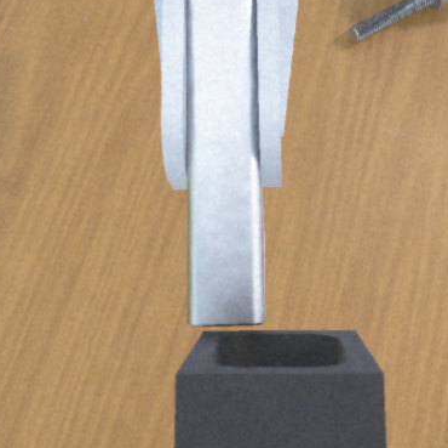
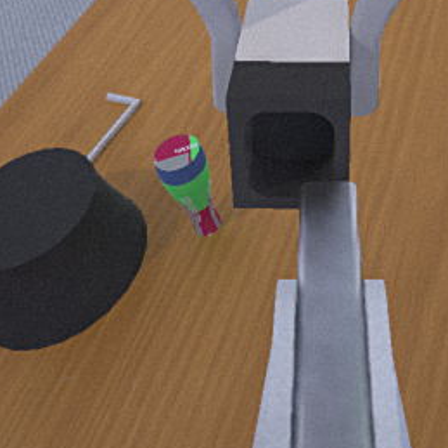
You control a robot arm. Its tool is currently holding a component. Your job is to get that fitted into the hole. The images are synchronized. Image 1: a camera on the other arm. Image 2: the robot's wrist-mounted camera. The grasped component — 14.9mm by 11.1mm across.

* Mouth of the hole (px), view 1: [279, 348]
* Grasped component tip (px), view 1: [229, 318]
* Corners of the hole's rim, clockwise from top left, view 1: [221, 334], [336, 333], [353, 367], [205, 367]
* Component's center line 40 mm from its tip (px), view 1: [225, 61]
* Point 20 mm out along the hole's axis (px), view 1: [277, 196]
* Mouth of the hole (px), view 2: [289, 156]
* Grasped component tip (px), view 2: [328, 209]
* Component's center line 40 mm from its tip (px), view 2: [331, 412]
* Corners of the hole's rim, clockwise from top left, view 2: [242, 111], [334, 112], [333, 198], [247, 197]
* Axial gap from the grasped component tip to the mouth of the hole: 2.1 mm
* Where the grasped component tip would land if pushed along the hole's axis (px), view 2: [328, 201]
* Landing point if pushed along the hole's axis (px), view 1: [228, 333]
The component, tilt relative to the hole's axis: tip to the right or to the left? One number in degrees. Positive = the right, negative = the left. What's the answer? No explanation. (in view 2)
-1
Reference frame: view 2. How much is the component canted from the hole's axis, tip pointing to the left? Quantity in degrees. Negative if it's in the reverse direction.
1
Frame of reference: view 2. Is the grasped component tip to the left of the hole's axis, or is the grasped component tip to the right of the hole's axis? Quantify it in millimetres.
Right, 8.1 mm
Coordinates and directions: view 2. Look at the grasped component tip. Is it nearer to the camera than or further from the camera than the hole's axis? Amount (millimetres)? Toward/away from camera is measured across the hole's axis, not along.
Further, 11.1 mm
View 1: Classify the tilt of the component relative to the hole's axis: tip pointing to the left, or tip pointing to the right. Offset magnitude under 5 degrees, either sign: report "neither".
neither
